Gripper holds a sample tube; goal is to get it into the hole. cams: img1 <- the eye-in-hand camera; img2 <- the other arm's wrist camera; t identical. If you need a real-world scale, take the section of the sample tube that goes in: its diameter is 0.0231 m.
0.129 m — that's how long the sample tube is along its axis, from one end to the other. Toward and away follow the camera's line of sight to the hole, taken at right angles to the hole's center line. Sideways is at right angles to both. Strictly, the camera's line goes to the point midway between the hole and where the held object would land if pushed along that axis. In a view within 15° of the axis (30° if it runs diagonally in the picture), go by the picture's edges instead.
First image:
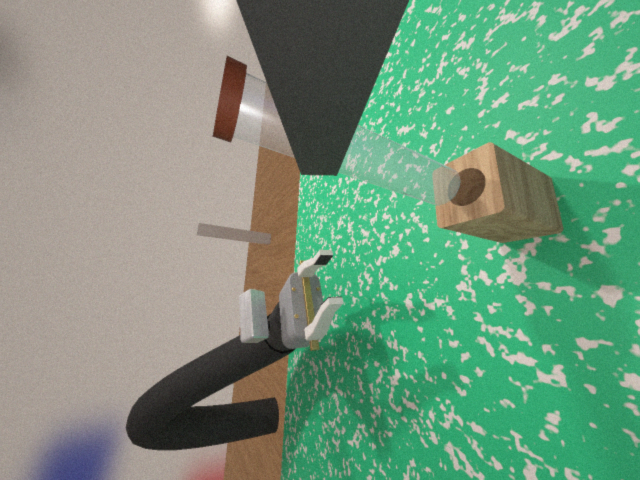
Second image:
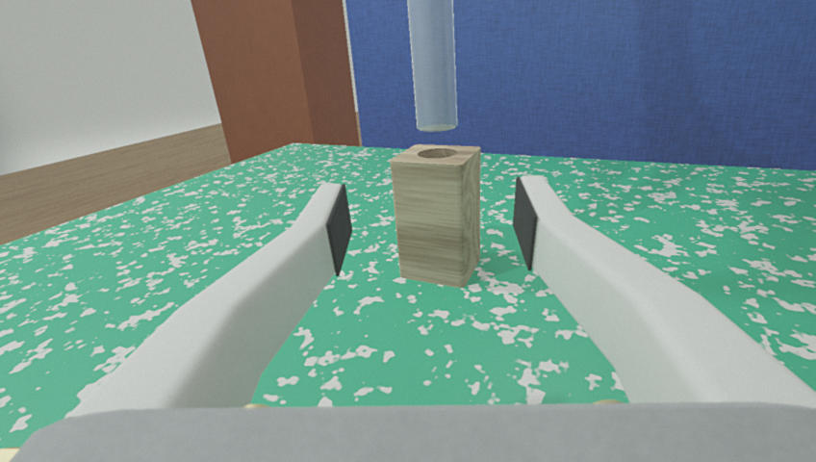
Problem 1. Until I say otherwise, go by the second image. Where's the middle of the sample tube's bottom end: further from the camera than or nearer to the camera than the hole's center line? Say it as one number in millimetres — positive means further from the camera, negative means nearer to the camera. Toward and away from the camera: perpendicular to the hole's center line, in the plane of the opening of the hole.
-5.0
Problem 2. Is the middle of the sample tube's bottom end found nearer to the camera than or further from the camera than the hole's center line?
Nearer
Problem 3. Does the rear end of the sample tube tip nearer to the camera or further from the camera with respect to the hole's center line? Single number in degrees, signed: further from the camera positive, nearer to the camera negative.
0
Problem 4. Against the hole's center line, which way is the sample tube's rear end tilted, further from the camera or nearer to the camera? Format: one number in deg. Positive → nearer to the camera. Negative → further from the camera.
0
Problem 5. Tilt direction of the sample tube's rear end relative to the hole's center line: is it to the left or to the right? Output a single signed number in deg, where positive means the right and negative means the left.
-1
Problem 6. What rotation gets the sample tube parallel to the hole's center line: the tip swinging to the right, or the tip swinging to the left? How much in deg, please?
Left, 1°
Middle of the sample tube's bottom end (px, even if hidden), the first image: x=442, y=187
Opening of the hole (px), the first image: x=465, y=187
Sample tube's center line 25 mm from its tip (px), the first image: x=414, y=176
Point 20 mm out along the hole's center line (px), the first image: x=445, y=179
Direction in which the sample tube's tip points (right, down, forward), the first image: [0.88, 0.16, 0.45]
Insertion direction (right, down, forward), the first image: [0.88, 0.14, 0.46]
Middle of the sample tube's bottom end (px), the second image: x=437, y=127
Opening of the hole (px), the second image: x=437, y=153
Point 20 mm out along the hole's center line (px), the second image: x=435, y=119
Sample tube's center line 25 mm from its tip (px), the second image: x=434, y=81
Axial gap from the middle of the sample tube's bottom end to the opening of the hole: 16.0 mm
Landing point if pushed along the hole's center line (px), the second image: x=438, y=155
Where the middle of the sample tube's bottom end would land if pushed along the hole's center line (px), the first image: x=458, y=193
